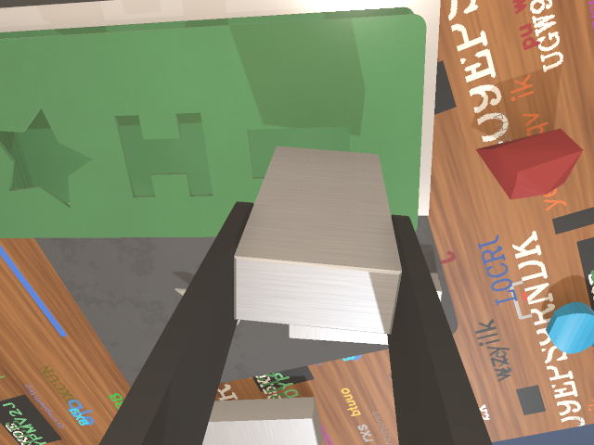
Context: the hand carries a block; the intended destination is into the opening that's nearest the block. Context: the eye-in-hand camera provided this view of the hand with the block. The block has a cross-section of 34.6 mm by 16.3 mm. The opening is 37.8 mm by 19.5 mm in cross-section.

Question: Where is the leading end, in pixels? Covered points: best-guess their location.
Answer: (325, 171)
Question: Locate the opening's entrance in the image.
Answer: (299, 153)
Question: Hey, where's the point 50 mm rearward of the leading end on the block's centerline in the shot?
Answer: (319, 241)
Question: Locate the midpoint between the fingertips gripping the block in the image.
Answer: (320, 232)
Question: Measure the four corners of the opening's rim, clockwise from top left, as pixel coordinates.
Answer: (247, 129), (349, 126), (350, 176), (252, 178)
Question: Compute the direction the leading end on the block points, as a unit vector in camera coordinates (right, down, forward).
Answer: [0.08, -0.44, 0.90]
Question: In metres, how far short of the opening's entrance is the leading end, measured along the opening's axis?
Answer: 0.0153 m
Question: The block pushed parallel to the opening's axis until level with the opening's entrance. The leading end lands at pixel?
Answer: (327, 157)
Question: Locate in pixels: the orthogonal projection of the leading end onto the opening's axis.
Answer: (294, 167)
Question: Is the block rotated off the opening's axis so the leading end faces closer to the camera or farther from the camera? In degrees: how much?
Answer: Farther, 0.6 degrees
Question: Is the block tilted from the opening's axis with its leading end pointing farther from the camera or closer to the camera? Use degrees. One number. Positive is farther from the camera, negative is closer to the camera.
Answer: 0.6
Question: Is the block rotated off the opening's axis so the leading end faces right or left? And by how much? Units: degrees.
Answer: Left, 1.6 degrees
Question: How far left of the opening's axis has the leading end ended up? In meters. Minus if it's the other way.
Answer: -0.0107
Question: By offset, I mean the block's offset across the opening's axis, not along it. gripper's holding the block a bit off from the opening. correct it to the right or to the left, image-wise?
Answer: to the left
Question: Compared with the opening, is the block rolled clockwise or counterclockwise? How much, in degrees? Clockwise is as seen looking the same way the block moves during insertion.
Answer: Clockwise, 7.0 degrees
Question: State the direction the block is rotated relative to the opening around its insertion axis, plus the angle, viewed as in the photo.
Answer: clockwise, 7.0°
